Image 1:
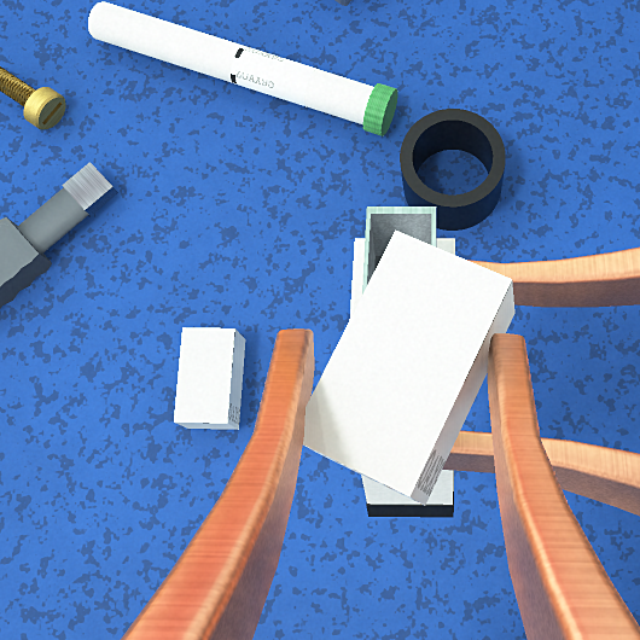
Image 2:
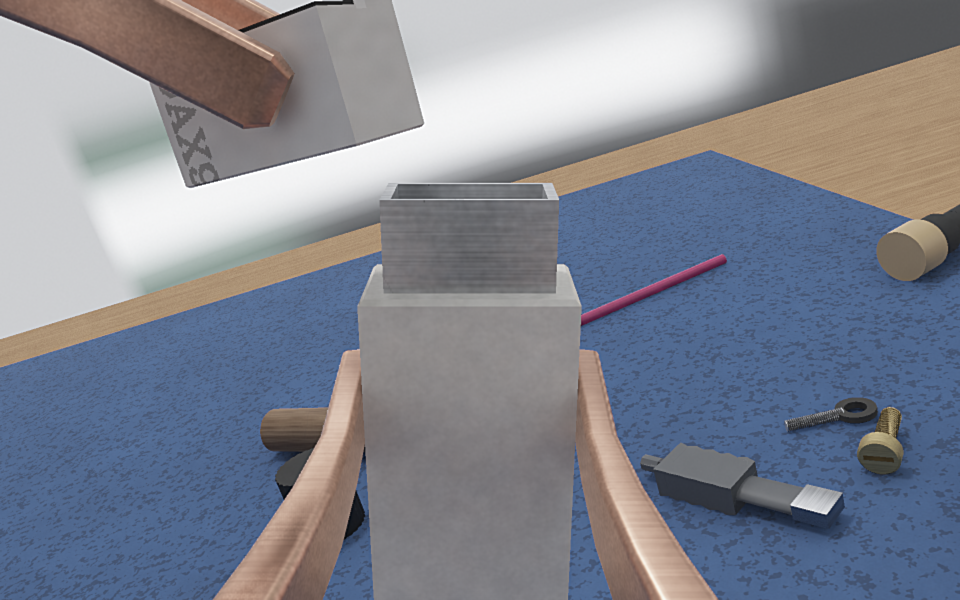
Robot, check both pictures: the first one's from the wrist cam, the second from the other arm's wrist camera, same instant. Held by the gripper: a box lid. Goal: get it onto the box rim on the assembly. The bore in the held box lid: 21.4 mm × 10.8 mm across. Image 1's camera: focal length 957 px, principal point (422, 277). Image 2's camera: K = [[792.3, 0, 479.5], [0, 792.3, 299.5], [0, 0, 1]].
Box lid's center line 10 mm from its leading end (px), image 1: (407, 365)
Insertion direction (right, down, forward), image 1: [0.02, 0.52, 0.85]
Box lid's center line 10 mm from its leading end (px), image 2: (277, 66)
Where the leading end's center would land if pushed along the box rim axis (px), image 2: (308, 196)
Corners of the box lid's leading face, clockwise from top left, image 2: (186, 189), (266, 166), (425, 126), (357, 146)
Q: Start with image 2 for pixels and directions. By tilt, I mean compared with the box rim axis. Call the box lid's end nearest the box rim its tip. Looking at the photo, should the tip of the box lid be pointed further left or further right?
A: It should be pointed further left.
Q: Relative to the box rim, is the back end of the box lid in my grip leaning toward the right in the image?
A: No
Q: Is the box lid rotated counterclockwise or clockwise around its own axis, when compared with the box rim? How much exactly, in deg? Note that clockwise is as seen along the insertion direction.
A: Clockwise, 26 deg
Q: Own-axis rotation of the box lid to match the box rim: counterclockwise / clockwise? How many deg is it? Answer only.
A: Counterclockwise, 26 deg
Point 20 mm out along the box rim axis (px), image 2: (468, 6)
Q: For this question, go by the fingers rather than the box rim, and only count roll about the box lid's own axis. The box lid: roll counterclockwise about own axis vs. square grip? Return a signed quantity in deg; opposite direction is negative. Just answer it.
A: -25
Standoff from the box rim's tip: 4.3 mm
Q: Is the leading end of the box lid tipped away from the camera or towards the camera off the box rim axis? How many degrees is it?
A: Towards, 7 deg
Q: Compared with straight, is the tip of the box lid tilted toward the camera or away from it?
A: The tip is tilted 7° toward the camera.
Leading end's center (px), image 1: (418, 383)
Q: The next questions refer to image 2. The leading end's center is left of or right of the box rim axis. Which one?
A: Left
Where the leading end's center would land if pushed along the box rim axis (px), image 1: (419, 398)
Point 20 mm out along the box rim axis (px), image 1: (392, 172)
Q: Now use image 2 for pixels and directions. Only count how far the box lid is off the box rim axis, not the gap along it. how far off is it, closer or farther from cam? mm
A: closer, 0.7 mm
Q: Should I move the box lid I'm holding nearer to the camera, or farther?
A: I should move it farther.
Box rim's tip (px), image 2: (469, 190)
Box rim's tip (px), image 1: (399, 269)
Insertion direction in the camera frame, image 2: [0.00, 0.94, 0.34]
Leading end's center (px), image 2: (305, 158)
